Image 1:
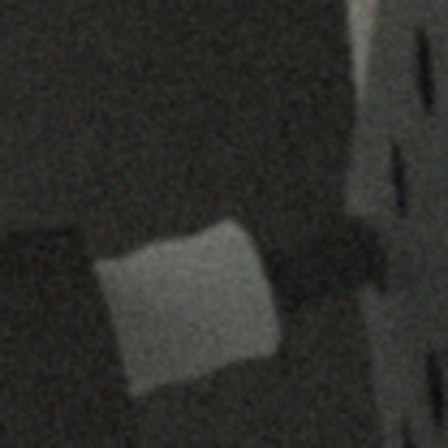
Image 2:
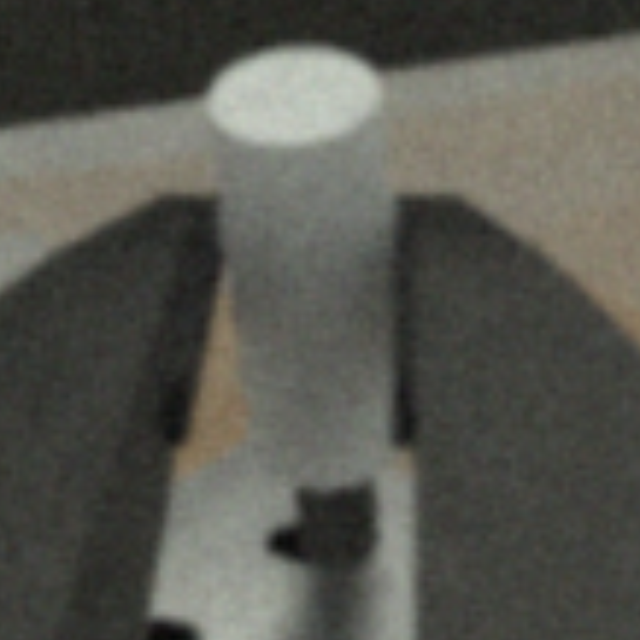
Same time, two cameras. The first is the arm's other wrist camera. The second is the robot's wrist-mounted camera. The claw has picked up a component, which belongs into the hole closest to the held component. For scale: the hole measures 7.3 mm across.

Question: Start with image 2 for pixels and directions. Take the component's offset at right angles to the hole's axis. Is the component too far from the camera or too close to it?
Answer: Too close to the camera, by 1.8 mm.
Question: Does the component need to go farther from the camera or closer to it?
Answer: Farther from the camera, by 1.8 mm.
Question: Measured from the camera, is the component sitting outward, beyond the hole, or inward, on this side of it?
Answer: Inward
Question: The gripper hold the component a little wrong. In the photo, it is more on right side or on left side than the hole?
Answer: Right side
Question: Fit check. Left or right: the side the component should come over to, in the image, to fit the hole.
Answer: Left
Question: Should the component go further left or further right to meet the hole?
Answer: left
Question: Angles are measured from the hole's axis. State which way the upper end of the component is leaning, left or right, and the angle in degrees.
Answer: Left, 4 degrees
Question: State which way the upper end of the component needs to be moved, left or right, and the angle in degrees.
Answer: Right, 4 degrees
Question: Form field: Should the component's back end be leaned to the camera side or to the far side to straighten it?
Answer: The back end should be leaned 16° to the far side.
